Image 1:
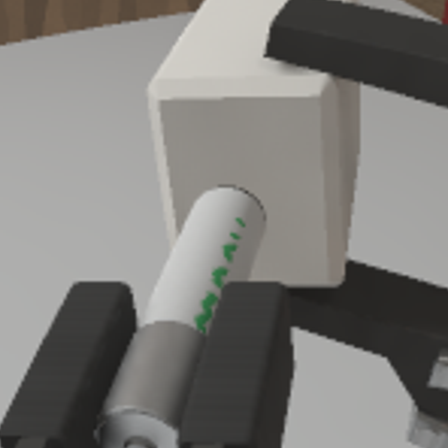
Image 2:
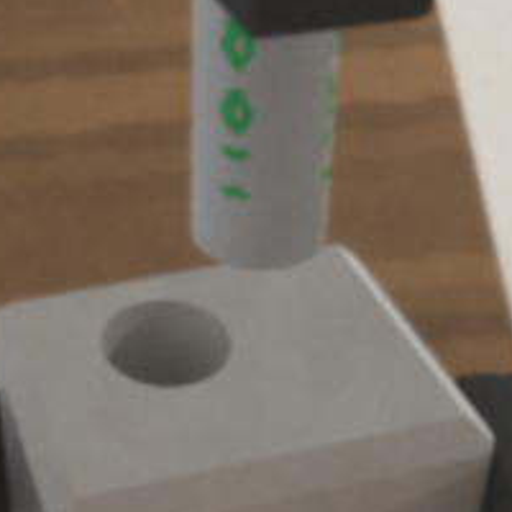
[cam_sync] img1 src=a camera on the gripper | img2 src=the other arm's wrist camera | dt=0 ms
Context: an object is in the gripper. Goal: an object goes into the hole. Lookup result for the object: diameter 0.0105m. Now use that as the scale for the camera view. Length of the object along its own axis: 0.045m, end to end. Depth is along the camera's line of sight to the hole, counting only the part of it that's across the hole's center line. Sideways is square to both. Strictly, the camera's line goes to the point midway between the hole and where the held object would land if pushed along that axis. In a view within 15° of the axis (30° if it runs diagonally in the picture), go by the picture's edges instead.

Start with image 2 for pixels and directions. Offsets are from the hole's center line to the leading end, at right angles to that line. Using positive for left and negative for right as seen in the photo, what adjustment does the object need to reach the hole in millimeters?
+7 mm

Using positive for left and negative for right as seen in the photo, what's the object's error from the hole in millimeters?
-7 mm

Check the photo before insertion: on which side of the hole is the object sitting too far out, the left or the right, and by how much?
The right, 7 mm

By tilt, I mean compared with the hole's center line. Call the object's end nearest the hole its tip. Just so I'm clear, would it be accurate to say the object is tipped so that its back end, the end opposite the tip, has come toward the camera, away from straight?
No

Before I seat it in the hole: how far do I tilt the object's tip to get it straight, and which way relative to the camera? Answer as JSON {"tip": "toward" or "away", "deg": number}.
{"tip": "away", "deg": 2.2}
